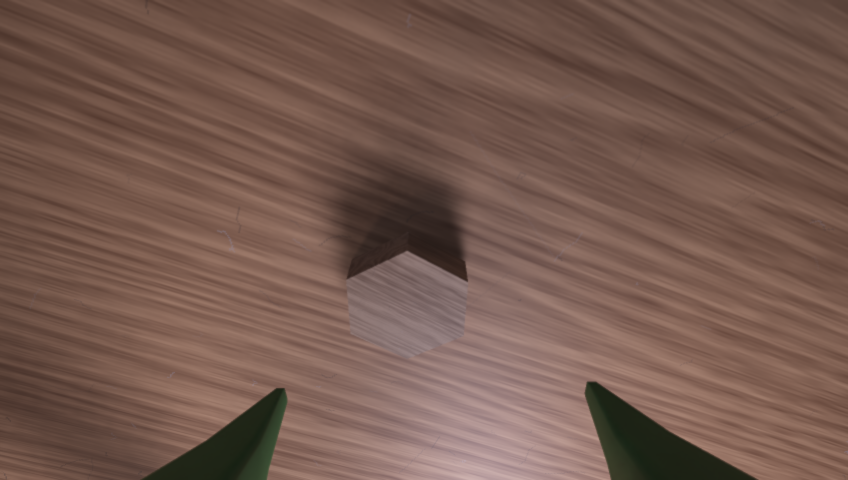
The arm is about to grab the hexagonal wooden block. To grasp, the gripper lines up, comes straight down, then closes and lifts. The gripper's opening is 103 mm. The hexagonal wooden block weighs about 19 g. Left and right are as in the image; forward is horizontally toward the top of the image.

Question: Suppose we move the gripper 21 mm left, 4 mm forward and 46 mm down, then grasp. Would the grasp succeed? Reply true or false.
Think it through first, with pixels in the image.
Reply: Open fingertips: (265, 301) and (504, 295)
Their height above the table: 8 mm
Way in: clear.
The fingers overlap it by 8 mm from their tips.
Width at the pads: 48 mm
Once gripped, the pads press on it head-on.
Weight: about 19 g
Center of mass: (407, 297), 1 mm horizontally from the middle of where it's gripped
The pads can hold that.
Answer: true
